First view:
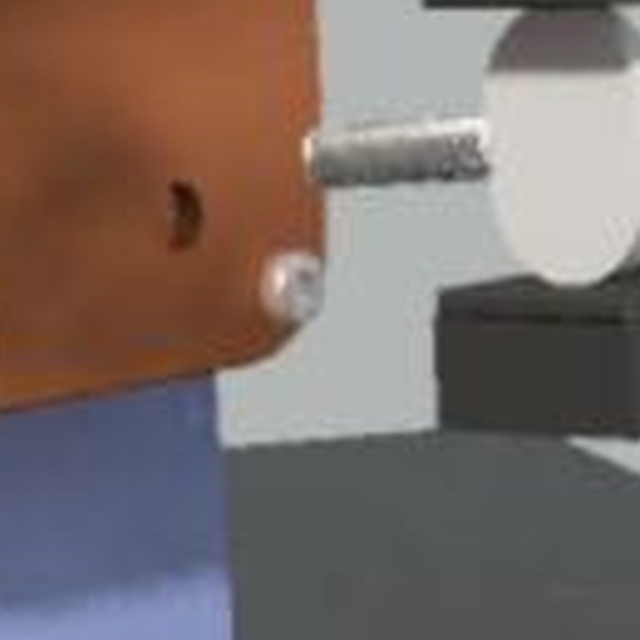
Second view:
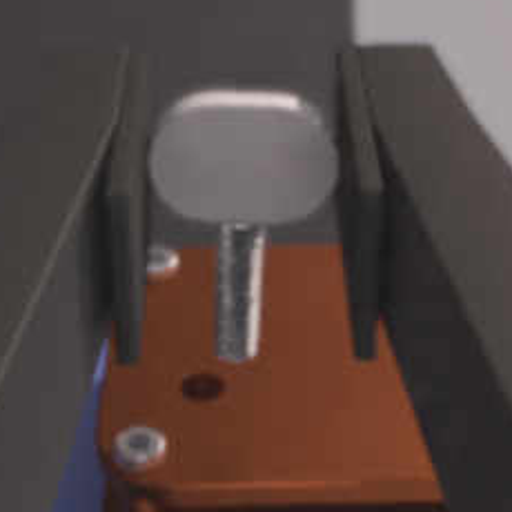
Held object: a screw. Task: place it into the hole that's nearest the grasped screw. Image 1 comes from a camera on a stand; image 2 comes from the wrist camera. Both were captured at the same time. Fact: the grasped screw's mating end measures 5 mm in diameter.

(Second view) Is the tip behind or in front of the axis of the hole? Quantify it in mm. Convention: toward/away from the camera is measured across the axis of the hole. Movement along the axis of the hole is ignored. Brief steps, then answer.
The second view: tip at (234, 350), hole at (202, 387)
The first view: tip at (324, 157), hole at (178, 217)
Let g be the gap along the axis, d the offset away from the second view's camera, and s the offset to the right in the second view
s ≈ 3.9 mm
In the second view it looks 4.0 mm out along the axis: 0.78 g + 0.62 d - 0.01 s = 4.0
In the first view it looks 10.8 mm out along the axis: 0.72 g - 0.68 d - 0.1 s = 10.8
Solving: g = 9.9 mm, d = -6.0 mm
So: in front, 6.0 mm
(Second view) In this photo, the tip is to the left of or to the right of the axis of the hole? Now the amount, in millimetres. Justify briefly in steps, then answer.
Tip at (234, 350), hole at (202, 387)
Gap along the axis ≈ 9.9 mm
Pushed straight in, it lands at (235, 418)
Its miss has a component of 32.9 px to the right
Scale that way ≈ 8.41 px/mm
Offset = 32.9 / 8.41 = 3.9 mm
So: right, 3.9 mm
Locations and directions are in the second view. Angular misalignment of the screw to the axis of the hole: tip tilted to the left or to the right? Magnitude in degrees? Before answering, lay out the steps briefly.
Tip at (234, 350)
30 mm back along its center line: (246, 115)
If it were straight, that would be at (230, 115)
The difference has a component of 16.2 px to the right
At about 9.67 px/mm, that's 16.2 / 9.67 = 1.7 mm
Its back end leans asin(1.7 / 30) = 3° that way, so its tip points to the left
So: left, 3 degrees
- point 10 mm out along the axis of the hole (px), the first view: (275, 220)
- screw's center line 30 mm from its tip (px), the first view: (633, 138)
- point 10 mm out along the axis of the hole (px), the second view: (199, 319)
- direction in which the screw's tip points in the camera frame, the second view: [-0.06, 0.88, 0.46]
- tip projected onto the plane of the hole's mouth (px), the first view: (228, 156)
